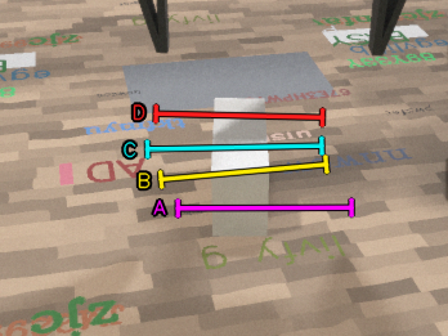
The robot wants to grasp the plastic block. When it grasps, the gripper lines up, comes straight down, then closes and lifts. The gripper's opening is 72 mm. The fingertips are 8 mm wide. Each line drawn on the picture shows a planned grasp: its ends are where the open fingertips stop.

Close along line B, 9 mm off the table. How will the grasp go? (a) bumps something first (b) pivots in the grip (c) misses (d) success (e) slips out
d
